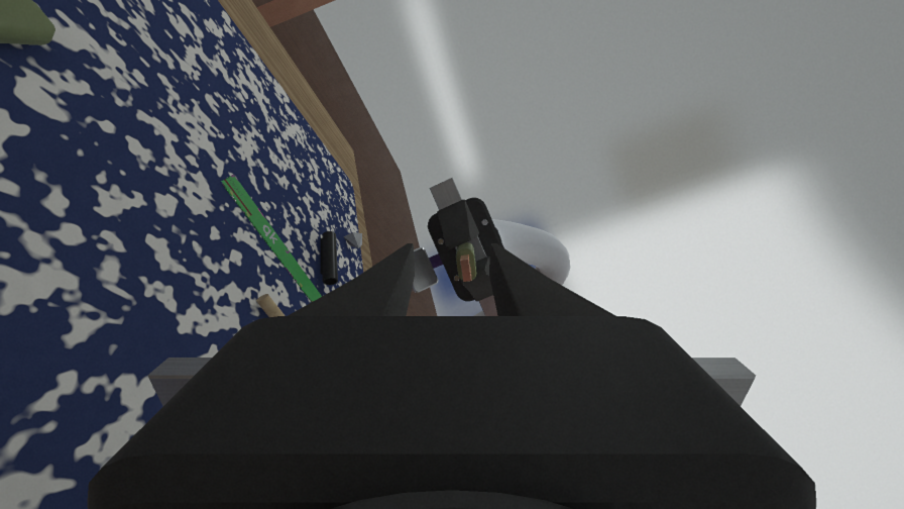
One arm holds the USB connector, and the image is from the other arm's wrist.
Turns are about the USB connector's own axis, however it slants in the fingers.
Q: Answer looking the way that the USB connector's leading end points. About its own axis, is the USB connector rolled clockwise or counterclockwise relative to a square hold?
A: Counterclockwise
